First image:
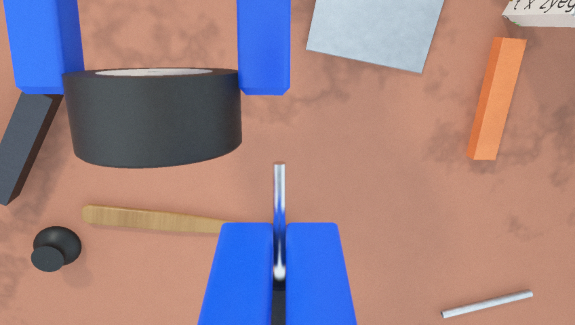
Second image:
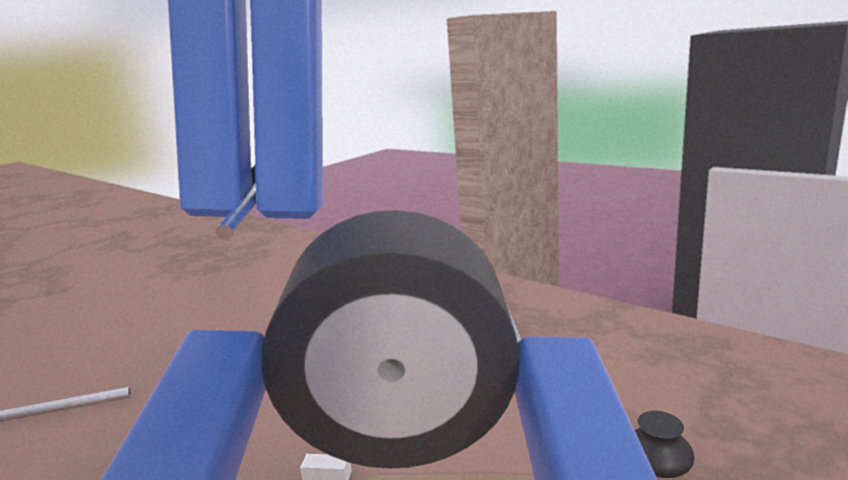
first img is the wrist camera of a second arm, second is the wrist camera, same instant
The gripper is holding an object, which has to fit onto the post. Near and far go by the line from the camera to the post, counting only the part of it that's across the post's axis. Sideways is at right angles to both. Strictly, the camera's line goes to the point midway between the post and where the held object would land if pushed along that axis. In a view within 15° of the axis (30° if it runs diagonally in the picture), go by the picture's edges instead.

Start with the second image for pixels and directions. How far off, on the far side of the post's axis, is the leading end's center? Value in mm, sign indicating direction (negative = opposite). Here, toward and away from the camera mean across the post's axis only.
4.2
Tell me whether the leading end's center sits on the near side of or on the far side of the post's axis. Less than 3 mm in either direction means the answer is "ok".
far side
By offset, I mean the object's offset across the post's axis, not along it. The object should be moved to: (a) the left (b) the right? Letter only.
a
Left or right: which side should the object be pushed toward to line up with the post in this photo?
left
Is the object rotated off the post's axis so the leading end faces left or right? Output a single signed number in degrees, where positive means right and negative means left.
0
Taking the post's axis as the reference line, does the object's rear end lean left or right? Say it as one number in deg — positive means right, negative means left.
0
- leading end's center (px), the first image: [163, 145]
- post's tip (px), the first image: [279, 163]
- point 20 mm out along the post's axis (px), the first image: [278, 73]
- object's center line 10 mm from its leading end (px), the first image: [159, 108]
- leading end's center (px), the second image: [394, 310]
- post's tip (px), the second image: [224, 232]
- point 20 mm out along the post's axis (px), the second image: [183, 283]
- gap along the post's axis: 0.2 mm
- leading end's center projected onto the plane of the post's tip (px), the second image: [394, 309]
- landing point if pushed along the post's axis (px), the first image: [163, 146]
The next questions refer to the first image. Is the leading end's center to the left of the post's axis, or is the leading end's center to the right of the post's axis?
left
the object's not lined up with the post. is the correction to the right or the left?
to the right
